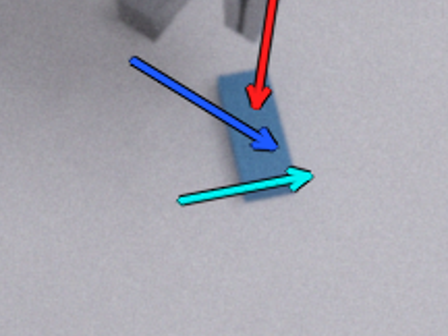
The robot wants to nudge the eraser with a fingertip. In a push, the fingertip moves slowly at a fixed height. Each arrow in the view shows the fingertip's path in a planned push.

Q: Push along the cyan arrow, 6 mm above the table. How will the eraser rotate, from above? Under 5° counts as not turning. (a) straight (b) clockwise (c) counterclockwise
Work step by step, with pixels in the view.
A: The push goes from (181, 200) to (307, 175).
In the view, it goes mostly right.
The center of mass is at (255, 134).
The push's line passes below the center of mass.
Pushing right, below the center of mass, turns it counterclockwise.
Answer: c
